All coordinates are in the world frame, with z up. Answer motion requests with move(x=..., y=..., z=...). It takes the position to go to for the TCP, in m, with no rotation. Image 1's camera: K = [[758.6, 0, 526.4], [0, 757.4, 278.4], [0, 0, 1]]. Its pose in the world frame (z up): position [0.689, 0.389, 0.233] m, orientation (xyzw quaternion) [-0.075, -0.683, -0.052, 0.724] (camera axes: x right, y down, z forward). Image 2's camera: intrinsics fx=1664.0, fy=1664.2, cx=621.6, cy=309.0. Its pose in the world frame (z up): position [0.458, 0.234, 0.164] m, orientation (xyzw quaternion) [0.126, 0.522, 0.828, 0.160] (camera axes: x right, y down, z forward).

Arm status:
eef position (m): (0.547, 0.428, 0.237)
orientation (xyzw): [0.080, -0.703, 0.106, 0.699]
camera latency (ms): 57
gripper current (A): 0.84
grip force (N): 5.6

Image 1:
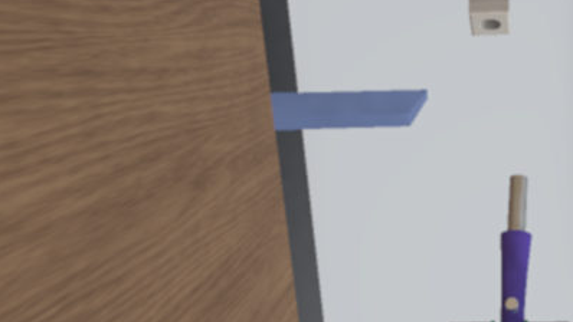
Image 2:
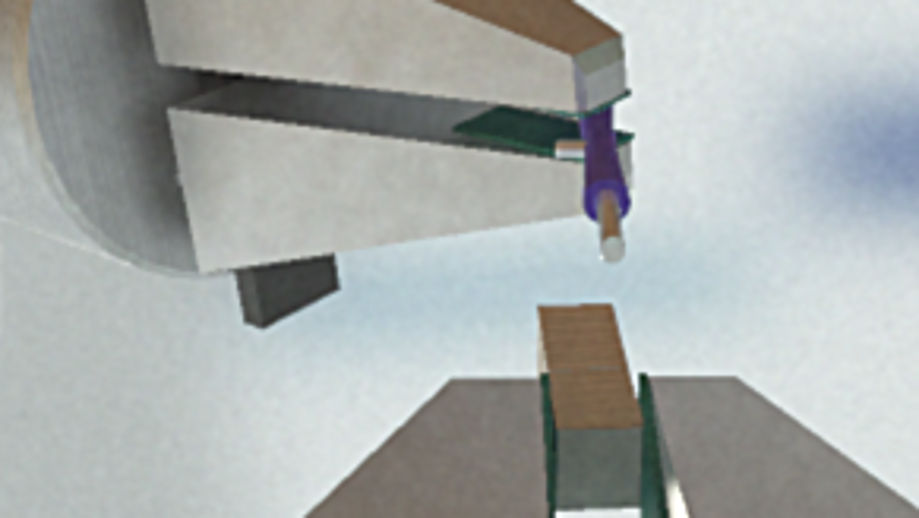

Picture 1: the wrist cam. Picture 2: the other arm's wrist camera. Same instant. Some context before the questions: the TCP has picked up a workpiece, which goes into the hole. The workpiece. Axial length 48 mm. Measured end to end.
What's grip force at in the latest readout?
5.6 N
